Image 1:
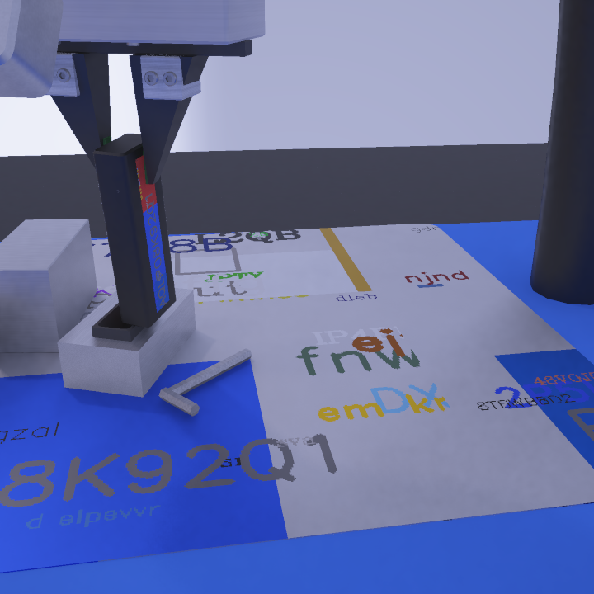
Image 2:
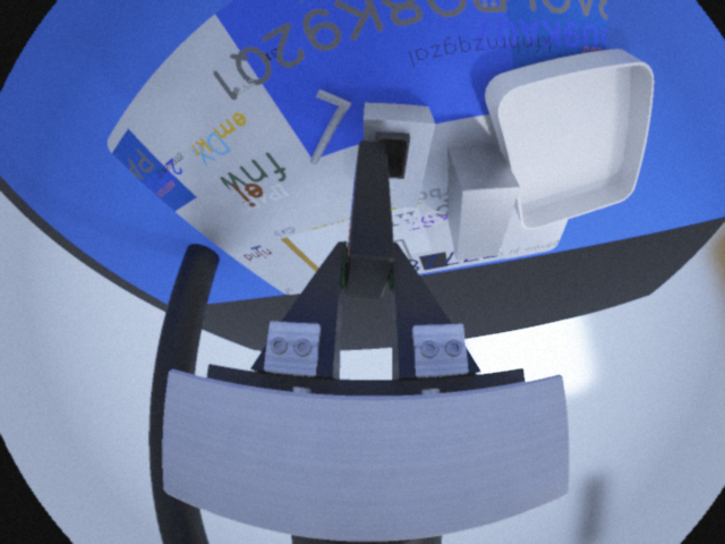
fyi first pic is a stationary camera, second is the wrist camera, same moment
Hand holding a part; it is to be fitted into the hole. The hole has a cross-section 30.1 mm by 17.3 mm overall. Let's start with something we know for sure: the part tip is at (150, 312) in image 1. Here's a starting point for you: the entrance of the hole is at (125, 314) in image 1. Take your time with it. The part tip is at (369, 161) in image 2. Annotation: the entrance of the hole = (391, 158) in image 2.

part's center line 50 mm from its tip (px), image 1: (136, 221)
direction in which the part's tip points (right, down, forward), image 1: [0.02, 0.87, 0.50]
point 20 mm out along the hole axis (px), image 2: (392, 178)
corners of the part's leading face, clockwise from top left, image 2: (360, 140), (385, 144), (377, 180), (355, 177)
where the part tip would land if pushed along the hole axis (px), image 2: (369, 158)
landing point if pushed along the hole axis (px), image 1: (150, 316)
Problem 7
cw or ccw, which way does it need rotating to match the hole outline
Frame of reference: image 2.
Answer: ccw
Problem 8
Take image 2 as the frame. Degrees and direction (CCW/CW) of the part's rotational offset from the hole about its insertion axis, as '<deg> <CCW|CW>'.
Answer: 7.2 CW
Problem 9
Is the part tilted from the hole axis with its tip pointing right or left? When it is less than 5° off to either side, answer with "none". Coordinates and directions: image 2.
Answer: none
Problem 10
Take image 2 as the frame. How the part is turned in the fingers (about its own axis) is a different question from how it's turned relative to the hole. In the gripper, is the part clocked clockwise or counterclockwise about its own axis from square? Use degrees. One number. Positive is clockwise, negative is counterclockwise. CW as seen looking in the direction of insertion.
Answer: 7.2
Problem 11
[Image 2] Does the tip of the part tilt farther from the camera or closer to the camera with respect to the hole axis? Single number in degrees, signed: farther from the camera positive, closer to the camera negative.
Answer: 6.0
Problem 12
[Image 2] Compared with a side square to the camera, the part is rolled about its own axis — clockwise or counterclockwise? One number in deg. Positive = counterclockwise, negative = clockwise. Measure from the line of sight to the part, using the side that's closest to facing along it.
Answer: -7.2
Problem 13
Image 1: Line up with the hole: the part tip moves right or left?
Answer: left
